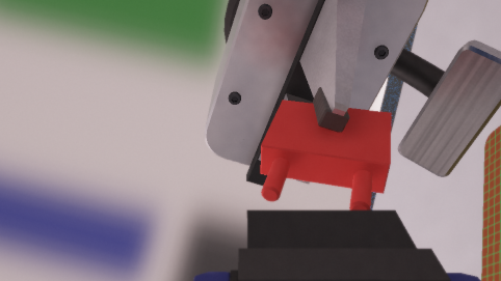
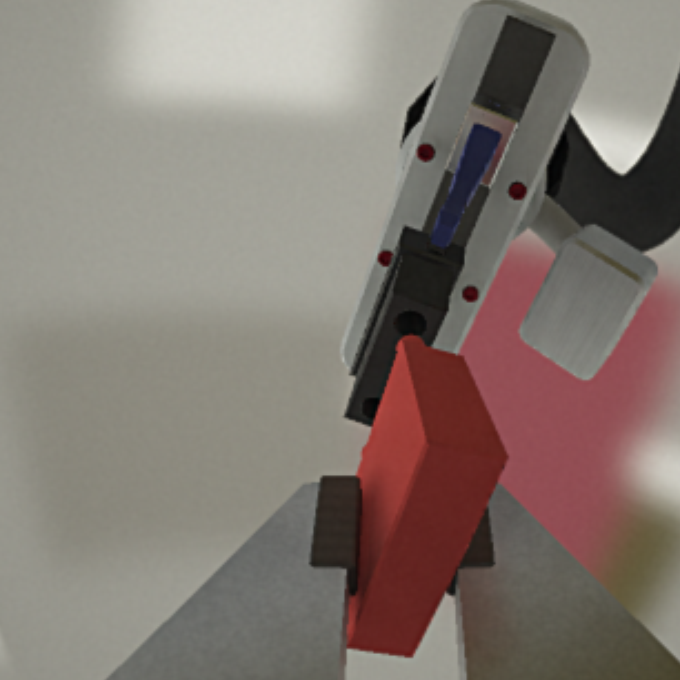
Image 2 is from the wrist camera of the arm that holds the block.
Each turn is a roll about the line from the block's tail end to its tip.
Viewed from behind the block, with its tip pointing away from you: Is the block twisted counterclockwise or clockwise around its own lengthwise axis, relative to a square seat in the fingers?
clockwise
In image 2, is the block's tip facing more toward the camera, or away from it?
away
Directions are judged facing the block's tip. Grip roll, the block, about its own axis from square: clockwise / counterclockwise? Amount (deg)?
counterclockwise, 18°
